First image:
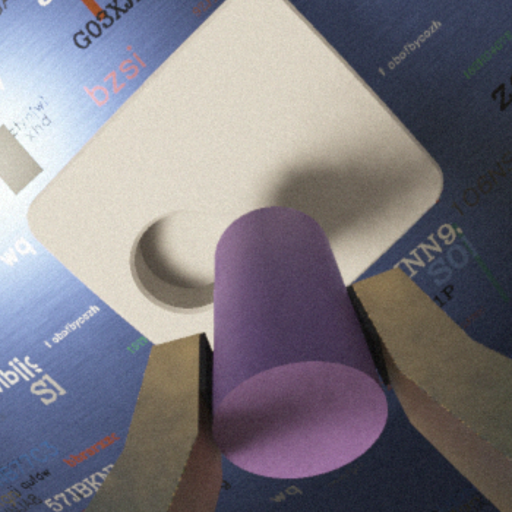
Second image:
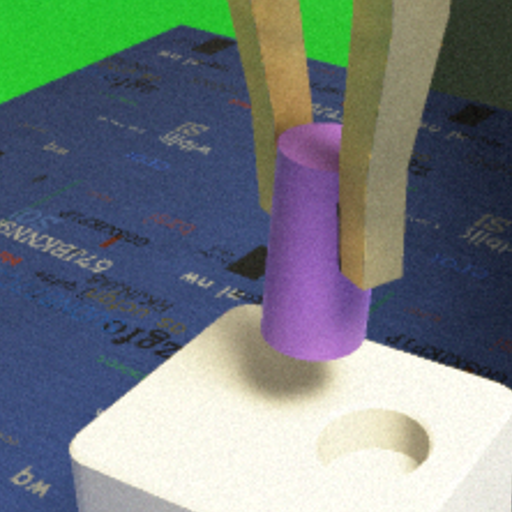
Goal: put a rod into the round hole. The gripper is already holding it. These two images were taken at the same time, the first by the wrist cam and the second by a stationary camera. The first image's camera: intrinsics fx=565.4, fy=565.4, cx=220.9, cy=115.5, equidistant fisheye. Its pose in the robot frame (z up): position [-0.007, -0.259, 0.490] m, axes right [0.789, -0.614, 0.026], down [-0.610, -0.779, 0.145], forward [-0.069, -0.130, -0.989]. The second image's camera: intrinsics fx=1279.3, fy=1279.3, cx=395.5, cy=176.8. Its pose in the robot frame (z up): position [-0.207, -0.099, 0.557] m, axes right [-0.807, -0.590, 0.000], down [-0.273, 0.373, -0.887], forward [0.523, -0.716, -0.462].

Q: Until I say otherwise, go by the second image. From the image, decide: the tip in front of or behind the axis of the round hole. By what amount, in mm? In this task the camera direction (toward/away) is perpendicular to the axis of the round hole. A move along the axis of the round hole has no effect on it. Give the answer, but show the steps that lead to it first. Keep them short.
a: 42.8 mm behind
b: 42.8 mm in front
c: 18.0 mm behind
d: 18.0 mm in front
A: The second image: tip at [312, 330], round hole at [373, 439]
The first image: tip at [272, 259], round hole at [186, 264]
Let g be the gap along the axis, d the offset away from the second image's camera, and s the offset to the right in the second image
s ≈ -14.9 mm
In the second image it looks 28.0 mm out along the axis: 0.78 g + 0.63 d + 0.02 s = 28.0
In the first image it looks 19.8 mm across the axis (right is positive): 0.99 d - 0.13 s = 19.8
Solving: g = 21.7 mm, d = 18.0 mm
So: c
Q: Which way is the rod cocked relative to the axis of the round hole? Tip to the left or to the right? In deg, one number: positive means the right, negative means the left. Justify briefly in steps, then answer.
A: Tip at [312, 330]
50 mm back along its center line: [332, 158]
If it were straight, that would be at [306, 158]
The difference has a component of 26.2 px to the right
At about 4.15 px/mm, that's 26.2 / 4.15 = 6.3 mm
Its back end leans asin(6.3 / 50) = 7° that way, so its tip points to the left
So: -7
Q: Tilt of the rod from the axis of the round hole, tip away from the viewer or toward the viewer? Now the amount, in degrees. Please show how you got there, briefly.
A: If it were straight, the rod would be seen about 56° from end-on
It's seen about 56° from end-on
Its back end leans 56 - 56 = 0°
So: 0°
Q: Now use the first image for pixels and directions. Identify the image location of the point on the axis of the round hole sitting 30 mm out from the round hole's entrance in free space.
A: [182, 316]
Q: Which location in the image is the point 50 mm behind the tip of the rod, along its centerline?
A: [299, 412]
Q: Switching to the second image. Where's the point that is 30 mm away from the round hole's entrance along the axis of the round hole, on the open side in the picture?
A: [372, 342]
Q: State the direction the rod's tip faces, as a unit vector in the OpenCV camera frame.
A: [-0.13, 0.89, 0.44]
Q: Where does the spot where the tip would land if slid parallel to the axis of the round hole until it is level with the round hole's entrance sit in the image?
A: [315, 398]
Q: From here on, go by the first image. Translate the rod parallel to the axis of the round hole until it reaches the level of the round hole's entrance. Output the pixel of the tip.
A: [263, 227]
